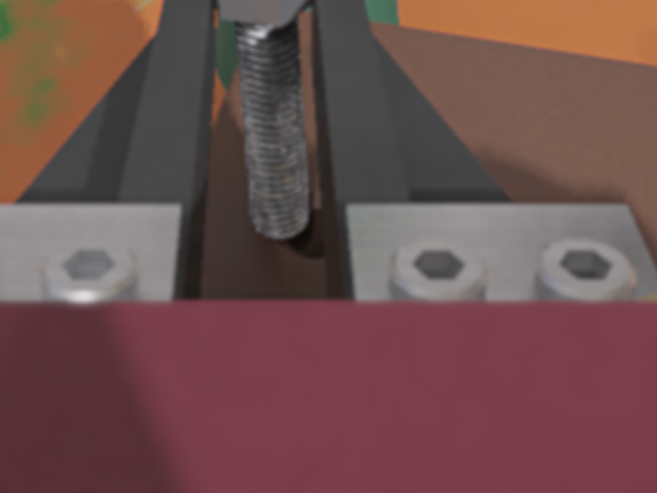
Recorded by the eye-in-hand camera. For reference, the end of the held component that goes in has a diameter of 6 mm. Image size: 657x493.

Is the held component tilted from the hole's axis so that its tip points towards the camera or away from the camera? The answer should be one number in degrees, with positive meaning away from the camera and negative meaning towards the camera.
-1.2
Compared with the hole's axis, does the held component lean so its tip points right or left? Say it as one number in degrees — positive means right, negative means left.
+1.8
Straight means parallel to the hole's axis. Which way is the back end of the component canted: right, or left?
It's canted left.
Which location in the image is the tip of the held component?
[280, 218]
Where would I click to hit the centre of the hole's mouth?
[316, 224]
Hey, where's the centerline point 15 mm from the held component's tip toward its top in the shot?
[272, 112]
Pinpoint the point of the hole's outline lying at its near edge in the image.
[317, 250]
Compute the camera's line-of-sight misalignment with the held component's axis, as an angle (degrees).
41.9
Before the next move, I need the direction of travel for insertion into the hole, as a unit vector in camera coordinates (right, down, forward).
[0.02, 0.77, 0.64]
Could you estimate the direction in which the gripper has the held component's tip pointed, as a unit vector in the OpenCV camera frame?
[0.05, 0.78, 0.62]
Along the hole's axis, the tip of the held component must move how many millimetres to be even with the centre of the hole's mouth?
1 mm
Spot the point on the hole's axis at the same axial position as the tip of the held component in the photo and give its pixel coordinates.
[316, 218]
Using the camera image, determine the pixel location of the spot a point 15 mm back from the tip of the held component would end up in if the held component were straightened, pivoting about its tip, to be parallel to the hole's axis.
[277, 115]
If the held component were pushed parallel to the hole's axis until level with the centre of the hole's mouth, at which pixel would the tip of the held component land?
[280, 224]
